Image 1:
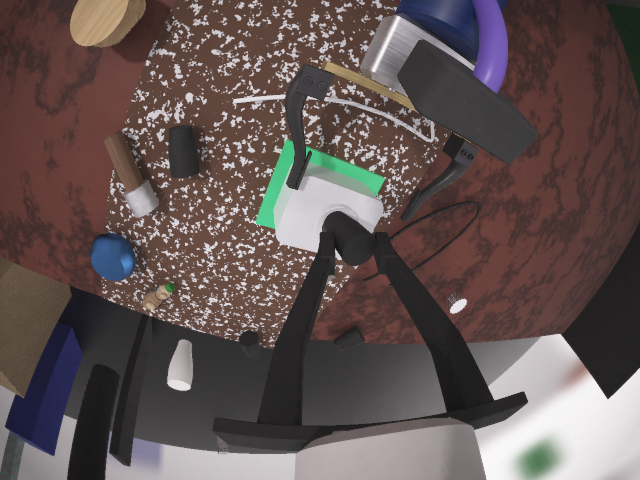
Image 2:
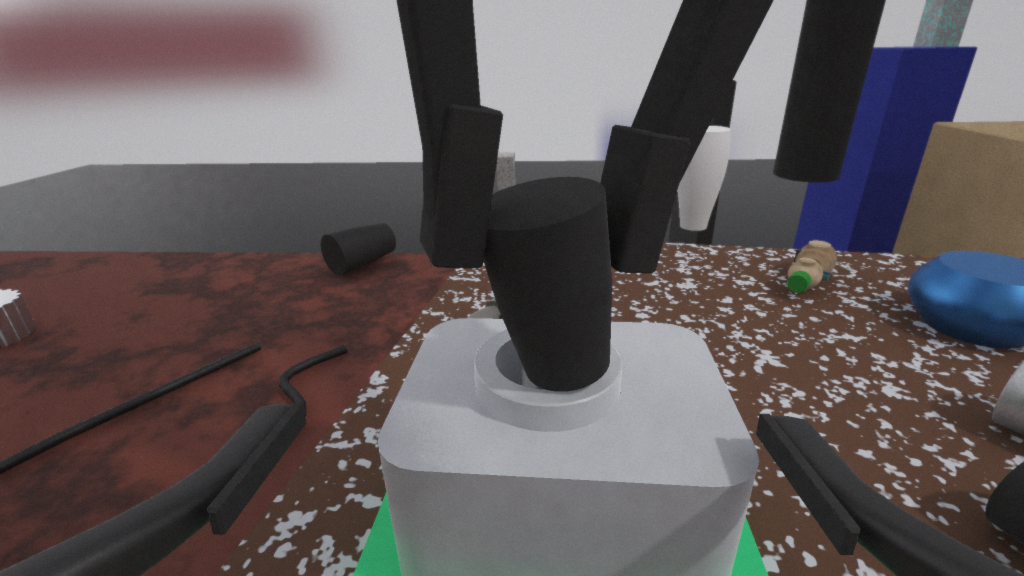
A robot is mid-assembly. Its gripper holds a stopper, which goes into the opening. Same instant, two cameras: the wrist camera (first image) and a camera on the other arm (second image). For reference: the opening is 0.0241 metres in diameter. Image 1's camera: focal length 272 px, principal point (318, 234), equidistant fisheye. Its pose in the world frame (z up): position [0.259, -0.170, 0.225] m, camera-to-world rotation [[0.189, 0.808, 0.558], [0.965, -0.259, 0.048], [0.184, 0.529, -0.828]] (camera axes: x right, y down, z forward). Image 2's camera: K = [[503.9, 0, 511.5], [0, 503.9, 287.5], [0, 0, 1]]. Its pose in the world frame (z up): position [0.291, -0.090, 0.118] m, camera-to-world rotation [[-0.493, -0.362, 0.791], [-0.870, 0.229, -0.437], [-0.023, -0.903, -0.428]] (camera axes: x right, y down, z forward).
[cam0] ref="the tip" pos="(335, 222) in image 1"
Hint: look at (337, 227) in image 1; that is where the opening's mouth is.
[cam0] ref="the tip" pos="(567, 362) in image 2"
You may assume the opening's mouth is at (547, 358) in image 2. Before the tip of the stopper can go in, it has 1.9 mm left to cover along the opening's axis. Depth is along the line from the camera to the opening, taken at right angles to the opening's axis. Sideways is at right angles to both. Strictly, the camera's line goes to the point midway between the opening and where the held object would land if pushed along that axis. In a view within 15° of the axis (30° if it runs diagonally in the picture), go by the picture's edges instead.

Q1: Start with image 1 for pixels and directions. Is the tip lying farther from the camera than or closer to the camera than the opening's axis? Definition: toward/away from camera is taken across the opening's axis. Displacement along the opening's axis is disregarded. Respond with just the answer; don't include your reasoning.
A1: Closer
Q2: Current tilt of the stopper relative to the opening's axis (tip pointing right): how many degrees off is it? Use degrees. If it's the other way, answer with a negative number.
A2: -10.3
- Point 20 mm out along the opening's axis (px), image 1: (344, 242)
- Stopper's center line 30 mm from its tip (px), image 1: (354, 243)
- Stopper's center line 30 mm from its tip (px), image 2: (543, 240)
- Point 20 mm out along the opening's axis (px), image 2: (547, 279)
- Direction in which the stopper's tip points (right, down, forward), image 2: [0.20, 0.85, 0.48]
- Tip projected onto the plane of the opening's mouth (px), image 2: (566, 369)
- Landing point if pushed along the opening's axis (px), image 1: (334, 221)
